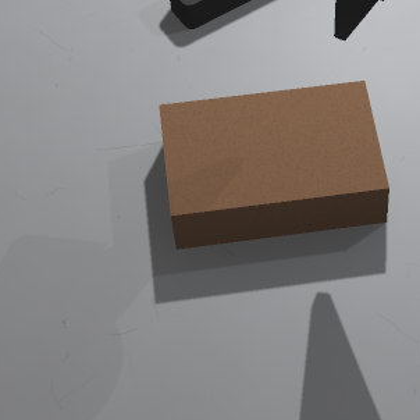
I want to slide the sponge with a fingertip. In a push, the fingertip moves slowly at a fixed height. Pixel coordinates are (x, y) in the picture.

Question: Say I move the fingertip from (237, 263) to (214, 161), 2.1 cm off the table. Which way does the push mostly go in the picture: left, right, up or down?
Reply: up

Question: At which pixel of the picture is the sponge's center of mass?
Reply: (272, 163)

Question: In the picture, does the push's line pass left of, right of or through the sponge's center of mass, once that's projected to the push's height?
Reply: Left of it

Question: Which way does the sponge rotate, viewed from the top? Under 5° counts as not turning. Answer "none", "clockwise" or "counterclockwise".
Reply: clockwise
